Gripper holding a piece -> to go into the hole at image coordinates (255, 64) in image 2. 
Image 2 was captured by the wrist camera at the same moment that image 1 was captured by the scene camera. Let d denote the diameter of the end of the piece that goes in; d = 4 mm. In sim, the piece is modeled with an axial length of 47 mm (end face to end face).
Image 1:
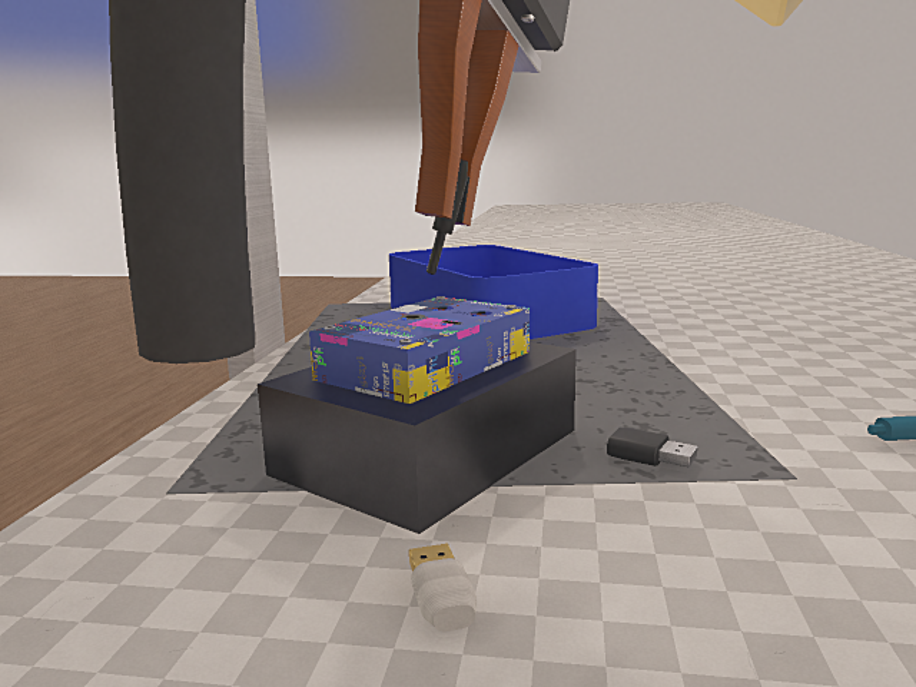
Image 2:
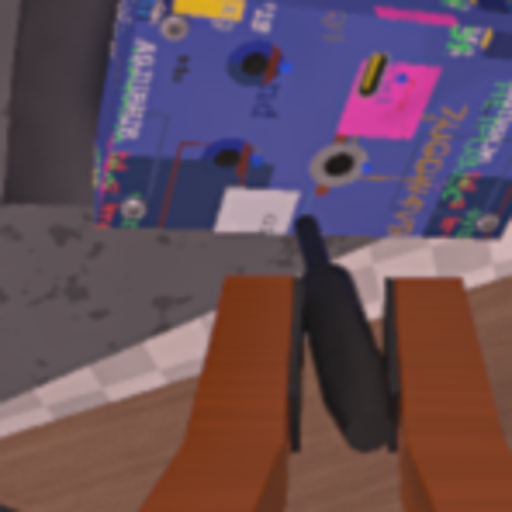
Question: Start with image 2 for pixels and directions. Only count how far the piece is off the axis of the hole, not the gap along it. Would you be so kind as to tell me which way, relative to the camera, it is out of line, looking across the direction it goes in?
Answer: Away from the camera
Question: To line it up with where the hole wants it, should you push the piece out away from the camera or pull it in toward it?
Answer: Pull in
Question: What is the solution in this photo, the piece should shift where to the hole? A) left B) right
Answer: A
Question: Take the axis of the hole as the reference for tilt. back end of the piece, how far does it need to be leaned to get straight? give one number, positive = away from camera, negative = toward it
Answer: +17°
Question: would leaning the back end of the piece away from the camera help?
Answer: yes
